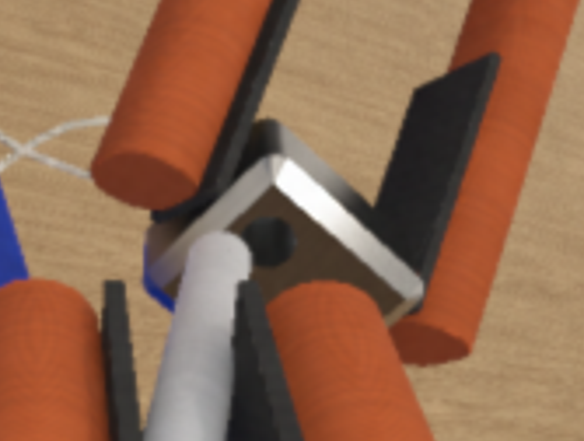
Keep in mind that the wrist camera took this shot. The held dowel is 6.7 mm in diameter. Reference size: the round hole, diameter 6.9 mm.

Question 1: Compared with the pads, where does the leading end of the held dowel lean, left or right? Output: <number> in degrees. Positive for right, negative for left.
11

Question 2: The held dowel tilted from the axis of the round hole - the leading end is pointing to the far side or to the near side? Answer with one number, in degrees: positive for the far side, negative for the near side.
4

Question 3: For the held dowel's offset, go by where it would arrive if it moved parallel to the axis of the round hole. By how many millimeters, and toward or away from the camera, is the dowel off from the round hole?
8 mm toward the camera.

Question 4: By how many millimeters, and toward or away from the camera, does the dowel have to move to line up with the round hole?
8 mm away from the camera.

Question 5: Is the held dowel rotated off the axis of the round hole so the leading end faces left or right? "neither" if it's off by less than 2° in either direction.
right

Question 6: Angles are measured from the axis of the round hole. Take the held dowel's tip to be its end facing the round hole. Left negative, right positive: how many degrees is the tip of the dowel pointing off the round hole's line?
5°
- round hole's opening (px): [267, 242]
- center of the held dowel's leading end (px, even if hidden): [219, 258]
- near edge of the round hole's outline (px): [265, 216]
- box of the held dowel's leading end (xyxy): [193, 235, 245, 282]
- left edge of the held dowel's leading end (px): [194, 260]
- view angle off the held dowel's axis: 21°
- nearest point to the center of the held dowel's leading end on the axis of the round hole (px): [277, 315]
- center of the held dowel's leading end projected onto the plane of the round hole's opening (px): [215, 190]
